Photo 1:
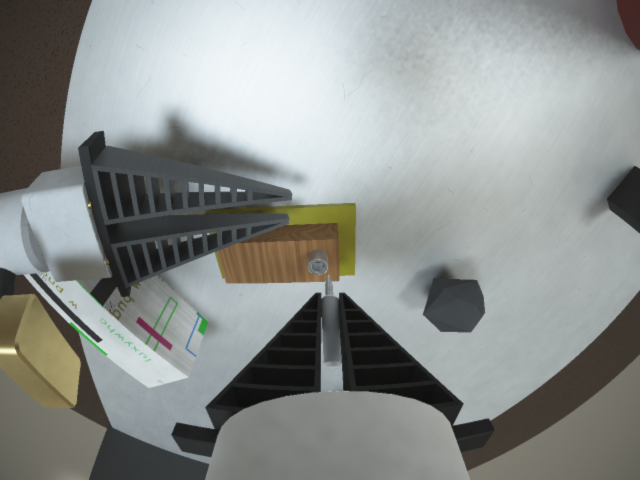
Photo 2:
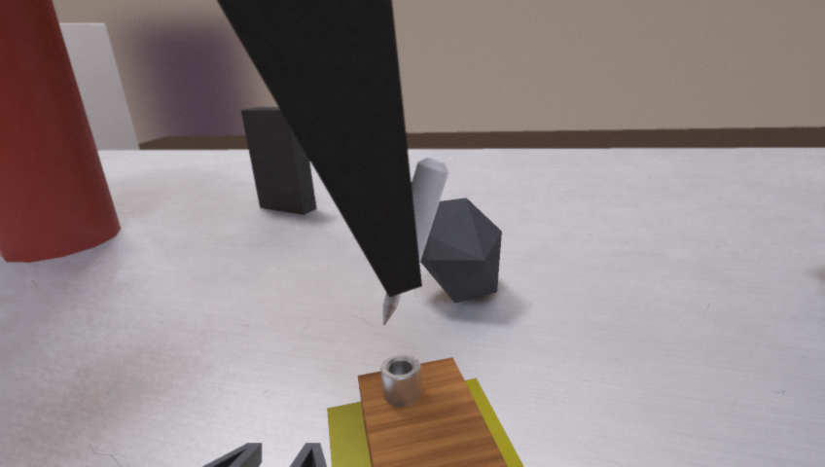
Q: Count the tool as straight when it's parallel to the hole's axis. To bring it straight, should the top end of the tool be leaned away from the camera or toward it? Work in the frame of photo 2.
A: Lean it 4 degrees toward the camera.
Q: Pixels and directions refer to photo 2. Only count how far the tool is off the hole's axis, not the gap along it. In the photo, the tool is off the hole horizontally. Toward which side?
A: The left side
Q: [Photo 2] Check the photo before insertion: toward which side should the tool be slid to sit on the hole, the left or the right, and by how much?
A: The right, 3.7 mm
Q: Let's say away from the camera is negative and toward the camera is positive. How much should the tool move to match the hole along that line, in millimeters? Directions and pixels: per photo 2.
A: +5.8 mm
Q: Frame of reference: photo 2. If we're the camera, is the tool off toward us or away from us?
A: away from us
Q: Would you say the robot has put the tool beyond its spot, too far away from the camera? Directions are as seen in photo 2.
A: Yes
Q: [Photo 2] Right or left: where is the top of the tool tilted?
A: right
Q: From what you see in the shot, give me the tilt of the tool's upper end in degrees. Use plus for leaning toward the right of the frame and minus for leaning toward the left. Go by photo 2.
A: 21°
